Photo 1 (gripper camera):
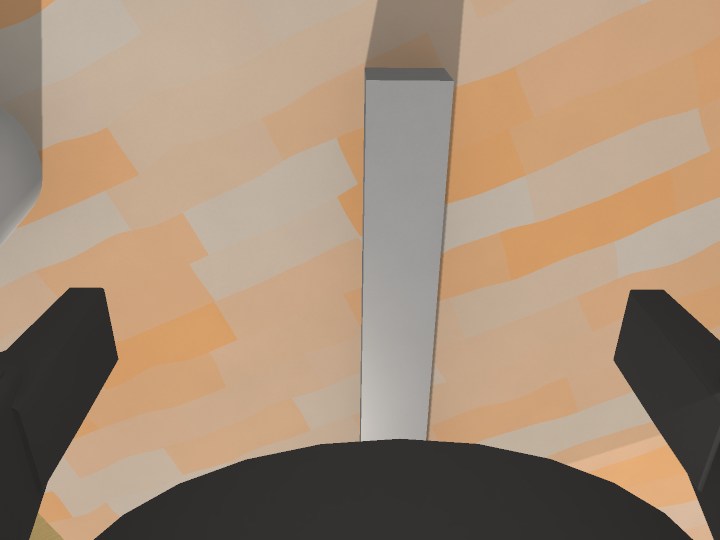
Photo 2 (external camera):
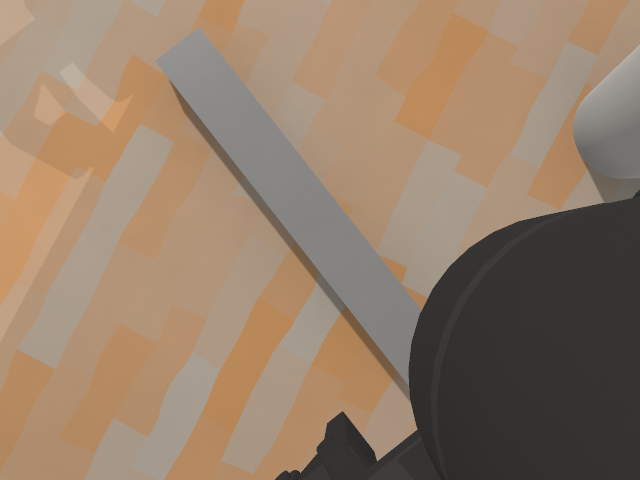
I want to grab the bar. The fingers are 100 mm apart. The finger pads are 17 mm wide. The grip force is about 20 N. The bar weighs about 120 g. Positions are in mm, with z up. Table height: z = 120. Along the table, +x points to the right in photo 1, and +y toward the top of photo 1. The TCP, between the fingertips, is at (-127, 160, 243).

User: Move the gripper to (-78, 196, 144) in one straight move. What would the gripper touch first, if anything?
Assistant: Nothing
